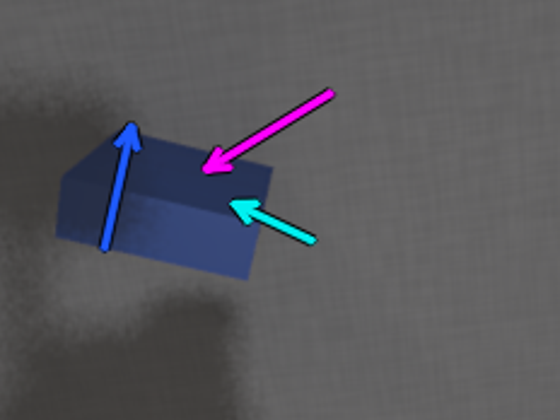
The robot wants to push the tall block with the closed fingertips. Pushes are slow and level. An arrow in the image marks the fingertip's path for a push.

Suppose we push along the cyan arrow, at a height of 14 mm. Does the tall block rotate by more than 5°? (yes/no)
no
